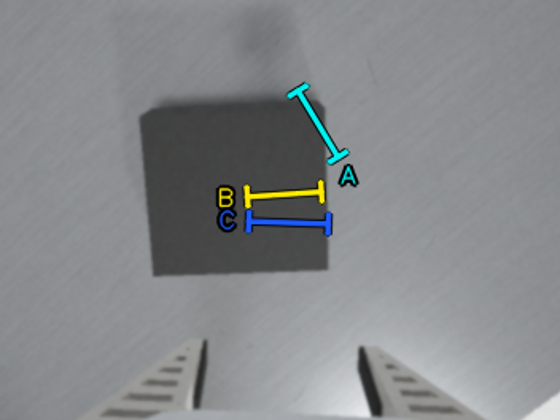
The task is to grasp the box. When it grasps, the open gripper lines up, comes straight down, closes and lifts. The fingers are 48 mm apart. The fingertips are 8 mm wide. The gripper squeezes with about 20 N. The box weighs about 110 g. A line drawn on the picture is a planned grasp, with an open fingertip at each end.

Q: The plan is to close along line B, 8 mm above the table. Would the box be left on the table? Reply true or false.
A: true
